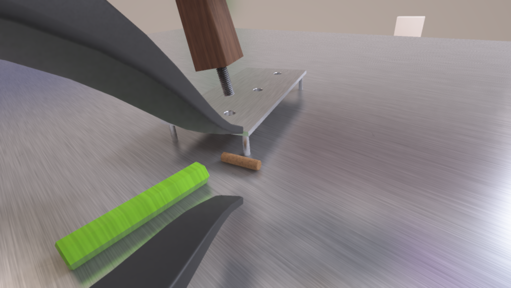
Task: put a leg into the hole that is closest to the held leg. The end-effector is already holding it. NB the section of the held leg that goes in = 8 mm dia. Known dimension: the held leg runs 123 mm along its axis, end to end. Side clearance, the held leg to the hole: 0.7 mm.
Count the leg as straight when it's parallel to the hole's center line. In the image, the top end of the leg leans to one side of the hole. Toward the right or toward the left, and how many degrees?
Toward the left, 10.0°
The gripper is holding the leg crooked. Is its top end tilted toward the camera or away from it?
away
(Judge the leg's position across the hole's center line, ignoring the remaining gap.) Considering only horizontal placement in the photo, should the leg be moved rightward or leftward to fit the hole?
It should be moved leftward.
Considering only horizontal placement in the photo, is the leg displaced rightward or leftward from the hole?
It's displaced rightward.
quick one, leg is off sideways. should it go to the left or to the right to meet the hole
to the left
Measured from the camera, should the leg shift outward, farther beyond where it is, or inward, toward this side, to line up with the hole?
Outward
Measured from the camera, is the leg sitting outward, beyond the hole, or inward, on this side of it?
Inward
